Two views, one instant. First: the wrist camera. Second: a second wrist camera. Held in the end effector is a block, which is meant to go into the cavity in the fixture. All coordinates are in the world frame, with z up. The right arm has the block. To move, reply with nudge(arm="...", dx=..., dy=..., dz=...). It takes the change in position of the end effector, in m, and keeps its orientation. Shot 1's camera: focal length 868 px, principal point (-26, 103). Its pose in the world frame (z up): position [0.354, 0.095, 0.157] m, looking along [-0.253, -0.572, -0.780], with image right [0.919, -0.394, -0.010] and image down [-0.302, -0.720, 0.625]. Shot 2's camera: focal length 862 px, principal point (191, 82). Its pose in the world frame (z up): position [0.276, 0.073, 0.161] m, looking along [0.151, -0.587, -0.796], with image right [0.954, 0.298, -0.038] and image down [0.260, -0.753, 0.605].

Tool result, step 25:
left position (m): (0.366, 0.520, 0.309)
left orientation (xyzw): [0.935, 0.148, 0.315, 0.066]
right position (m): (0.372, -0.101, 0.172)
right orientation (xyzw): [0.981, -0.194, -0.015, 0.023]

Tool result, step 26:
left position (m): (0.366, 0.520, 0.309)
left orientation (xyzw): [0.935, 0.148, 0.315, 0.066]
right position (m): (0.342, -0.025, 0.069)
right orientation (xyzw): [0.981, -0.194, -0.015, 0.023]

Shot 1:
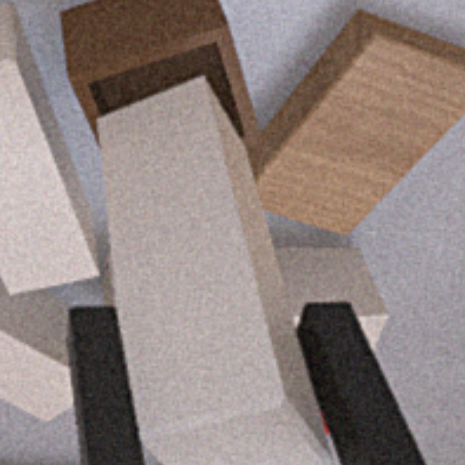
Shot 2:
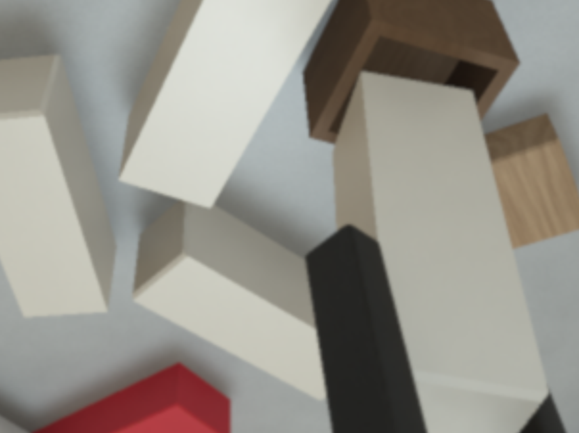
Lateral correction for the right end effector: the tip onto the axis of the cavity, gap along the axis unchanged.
nudge(arm="right", dx=0.001, dy=0.004, dz=0.000)
